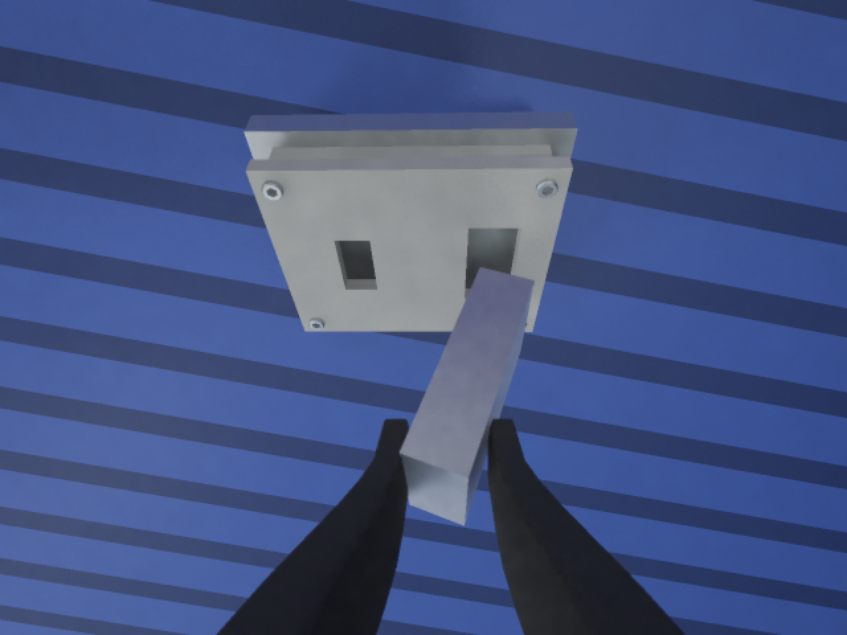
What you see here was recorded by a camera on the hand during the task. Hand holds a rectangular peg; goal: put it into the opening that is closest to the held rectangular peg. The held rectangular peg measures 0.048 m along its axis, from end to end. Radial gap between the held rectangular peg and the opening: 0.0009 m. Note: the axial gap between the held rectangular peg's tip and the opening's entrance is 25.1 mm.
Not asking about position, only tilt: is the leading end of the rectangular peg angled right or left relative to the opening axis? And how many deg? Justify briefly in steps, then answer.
Leading end at (501, 312)
30 mm back along its center line: (464, 413)
If it were straight, that would be at (512, 421)
The difference has a component of 46.7 px left
At about 4.61 px/mm, that's 46.7 / 4.61 = 10.1 mm
Its rear end leans asin(10.1 / 30) = 20° that way, so its leading end points right
So: right, 20°
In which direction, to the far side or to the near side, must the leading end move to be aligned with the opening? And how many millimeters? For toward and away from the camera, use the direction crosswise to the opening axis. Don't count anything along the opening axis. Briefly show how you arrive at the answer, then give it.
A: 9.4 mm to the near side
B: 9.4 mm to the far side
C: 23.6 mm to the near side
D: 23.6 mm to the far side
Leading end at (501, 312), opening at (490, 266)
Gap along the axis ≈ 25.1 mm
Pushed straight in, it lands at (495, 243)
Its miss has a component of 22.4 px to the near side
Scale that way ≈ 2.39 px/mm
Offset = 22.4 / 2.39 = 9.4 mm
So: B
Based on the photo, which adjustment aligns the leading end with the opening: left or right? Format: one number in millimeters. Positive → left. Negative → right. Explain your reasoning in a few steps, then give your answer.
Leading end at (501, 312), opening at (490, 266)
Gap along the axis ≈ 25.1 mm
Pushed straight in, it lands at (495, 243)
Its miss has a component of 6.6 px right
Scale that way ≈ 3.45 px/mm
Offset = 6.6 / 3.45 = 1.9 mm
So: 1.9
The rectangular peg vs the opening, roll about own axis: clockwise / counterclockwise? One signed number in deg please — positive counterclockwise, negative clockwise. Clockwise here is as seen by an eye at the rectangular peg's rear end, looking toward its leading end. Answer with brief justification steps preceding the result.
Across its leading end, its midline runs from (477, 306) to (526, 319)
Matched to the opening, that would run from (477, 305) to (526, 319)
So it's rolled about 1° counterclockwise
So: 1
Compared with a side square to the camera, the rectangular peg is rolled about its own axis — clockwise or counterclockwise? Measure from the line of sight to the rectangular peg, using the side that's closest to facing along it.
counterclockwise
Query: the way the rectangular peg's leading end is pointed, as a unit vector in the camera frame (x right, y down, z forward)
[0.36, -0.74, 0.57]
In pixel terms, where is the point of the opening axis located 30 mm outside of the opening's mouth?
(497, 349)
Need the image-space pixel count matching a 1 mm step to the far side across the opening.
2.3
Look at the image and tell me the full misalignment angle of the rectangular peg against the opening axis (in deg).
20°
